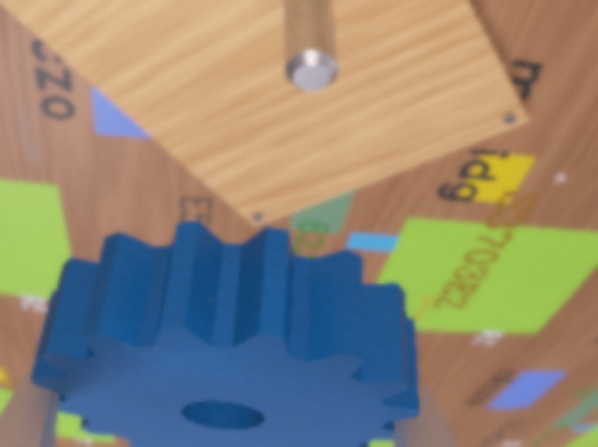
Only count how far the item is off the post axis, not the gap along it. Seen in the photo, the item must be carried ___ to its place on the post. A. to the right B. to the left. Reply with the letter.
A

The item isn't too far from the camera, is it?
No, it isn't.

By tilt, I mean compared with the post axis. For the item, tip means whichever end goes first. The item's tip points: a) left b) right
b
